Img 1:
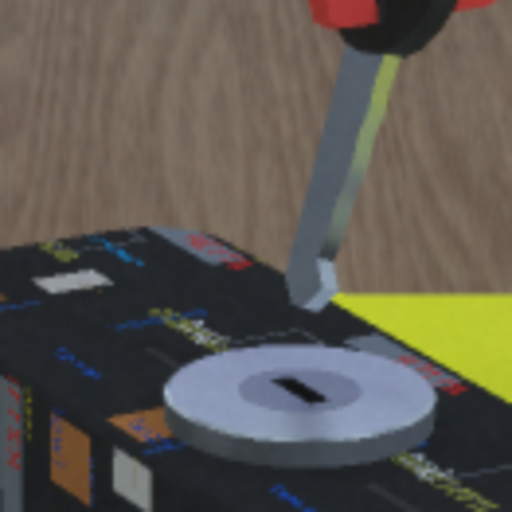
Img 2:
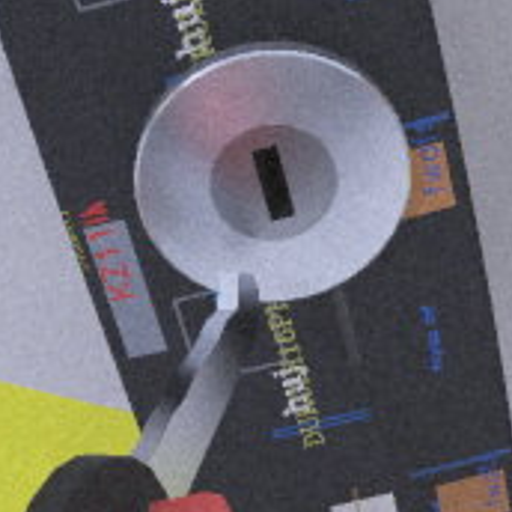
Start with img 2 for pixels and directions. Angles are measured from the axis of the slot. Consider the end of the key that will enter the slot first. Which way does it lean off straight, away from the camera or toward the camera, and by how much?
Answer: Toward the camera, 10°
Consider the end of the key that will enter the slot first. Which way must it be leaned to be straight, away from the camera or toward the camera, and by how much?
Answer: Away from the camera, 10°
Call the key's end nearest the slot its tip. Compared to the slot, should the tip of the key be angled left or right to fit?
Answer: Left.
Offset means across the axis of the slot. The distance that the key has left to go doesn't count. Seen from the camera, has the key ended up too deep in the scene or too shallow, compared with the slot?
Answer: Too deep
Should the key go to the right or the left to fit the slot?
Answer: It should go to the right.
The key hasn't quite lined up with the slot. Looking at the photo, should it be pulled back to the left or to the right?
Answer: It should be pulled back to the right.
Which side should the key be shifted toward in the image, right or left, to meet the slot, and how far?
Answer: Right, 3.8 mm
